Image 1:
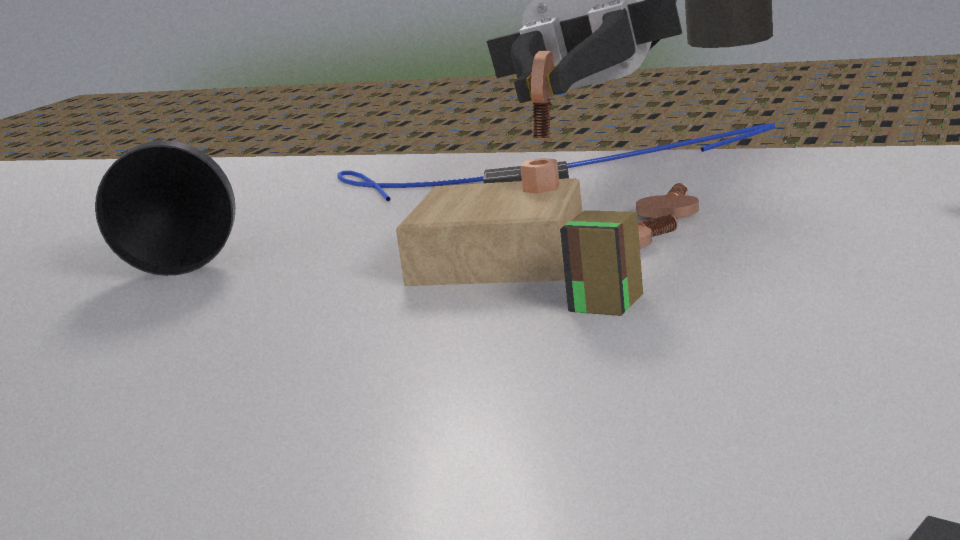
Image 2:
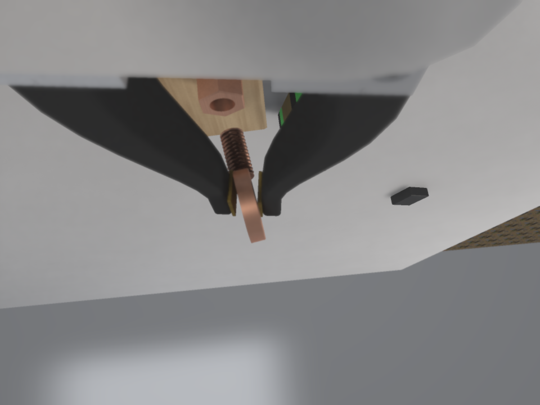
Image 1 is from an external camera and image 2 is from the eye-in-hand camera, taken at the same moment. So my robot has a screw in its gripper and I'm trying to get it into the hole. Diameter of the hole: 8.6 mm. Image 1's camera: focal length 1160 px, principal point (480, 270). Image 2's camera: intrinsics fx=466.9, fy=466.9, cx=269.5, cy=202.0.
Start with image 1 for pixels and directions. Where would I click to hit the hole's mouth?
(538, 162)
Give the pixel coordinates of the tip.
(540, 137)
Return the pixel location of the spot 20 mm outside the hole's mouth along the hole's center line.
(534, 116)
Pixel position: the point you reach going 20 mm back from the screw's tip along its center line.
(542, 91)
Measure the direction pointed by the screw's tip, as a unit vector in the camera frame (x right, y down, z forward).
[-0.01, 0.94, 0.34]
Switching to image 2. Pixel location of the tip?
(231, 133)
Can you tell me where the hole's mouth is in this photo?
(222, 105)
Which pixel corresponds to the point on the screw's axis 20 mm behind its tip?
(245, 189)
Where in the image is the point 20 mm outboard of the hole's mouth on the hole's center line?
(227, 159)
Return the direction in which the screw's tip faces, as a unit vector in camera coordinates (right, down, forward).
[-0.25, -0.92, 0.31]
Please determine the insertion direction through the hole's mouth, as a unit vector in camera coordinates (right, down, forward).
[-0.12, -0.94, 0.31]
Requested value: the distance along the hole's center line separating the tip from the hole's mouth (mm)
10.9
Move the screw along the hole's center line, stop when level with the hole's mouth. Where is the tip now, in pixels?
(228, 104)
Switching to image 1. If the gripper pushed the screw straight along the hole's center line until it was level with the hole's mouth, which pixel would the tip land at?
(543, 162)
